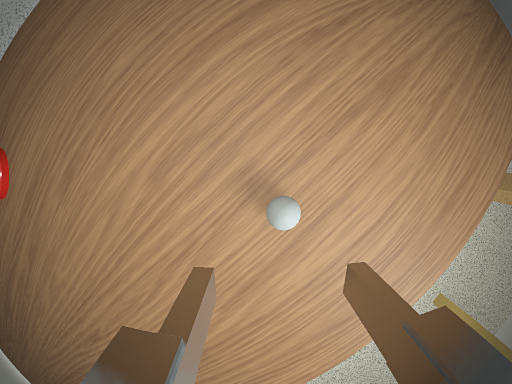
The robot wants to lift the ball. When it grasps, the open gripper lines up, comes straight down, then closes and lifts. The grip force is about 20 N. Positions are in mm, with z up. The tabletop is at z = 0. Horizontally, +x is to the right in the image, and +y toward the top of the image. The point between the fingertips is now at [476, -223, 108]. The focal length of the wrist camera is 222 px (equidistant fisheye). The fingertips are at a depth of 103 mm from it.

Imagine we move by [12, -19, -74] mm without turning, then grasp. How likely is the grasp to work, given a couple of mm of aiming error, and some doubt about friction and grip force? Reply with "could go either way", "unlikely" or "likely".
unlikely

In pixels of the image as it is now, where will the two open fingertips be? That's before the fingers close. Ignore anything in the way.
[245, 256] and [323, 254]

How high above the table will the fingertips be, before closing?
34 mm
